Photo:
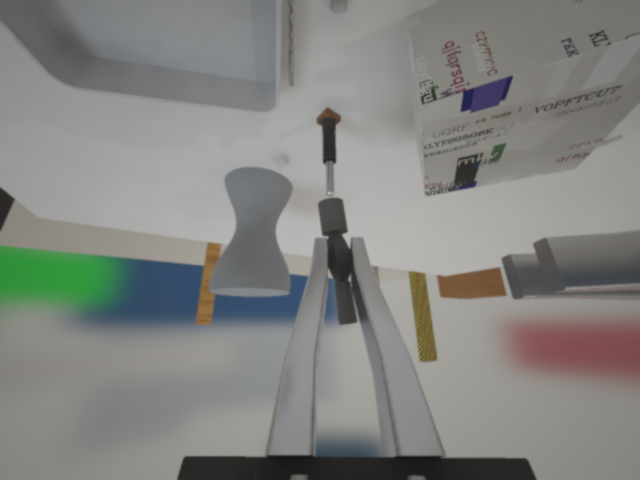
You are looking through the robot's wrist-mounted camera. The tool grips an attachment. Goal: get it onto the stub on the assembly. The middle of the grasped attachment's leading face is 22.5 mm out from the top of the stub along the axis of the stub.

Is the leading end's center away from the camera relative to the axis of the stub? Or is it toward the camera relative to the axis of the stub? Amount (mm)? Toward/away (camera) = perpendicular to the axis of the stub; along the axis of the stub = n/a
toward, 31 mm

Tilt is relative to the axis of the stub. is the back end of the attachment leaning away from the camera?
yes

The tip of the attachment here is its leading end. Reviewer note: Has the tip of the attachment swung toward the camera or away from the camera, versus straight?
The tip has swung 6° toward the camera.

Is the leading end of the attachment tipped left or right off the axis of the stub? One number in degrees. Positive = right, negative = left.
-7

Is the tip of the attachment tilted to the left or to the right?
The tip is tilted to the left.

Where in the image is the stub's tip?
(330, 195)

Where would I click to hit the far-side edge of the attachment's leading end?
(330, 206)

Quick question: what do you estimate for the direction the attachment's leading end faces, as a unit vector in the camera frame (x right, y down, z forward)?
[-0.13, -0.97, 0.22]

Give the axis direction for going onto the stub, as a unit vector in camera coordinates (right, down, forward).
[-0.01, -0.95, 0.32]

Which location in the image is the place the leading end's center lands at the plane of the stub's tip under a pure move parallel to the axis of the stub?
(329, 173)
